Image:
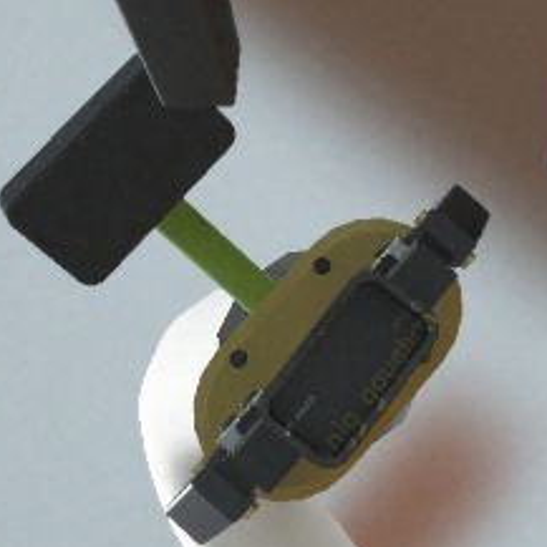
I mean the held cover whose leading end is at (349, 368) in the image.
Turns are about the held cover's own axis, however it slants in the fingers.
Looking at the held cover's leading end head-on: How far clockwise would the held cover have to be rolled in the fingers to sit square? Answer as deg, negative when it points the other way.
+4
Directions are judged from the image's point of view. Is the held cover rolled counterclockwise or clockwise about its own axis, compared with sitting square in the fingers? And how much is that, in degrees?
Counterclockwise, 4°
